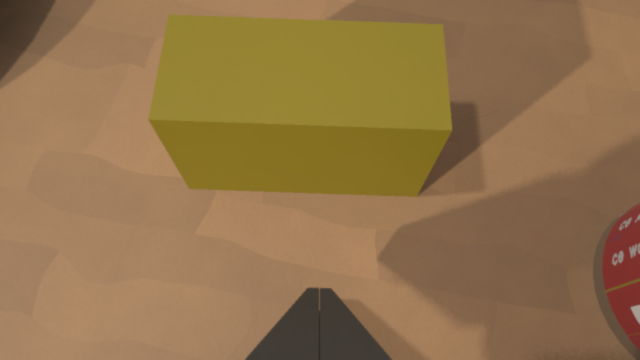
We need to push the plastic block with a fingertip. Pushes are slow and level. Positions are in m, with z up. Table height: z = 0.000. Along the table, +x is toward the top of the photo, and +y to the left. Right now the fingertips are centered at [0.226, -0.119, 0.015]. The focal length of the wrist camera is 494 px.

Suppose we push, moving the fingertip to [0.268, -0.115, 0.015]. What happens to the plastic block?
It slides along with almost no turn.
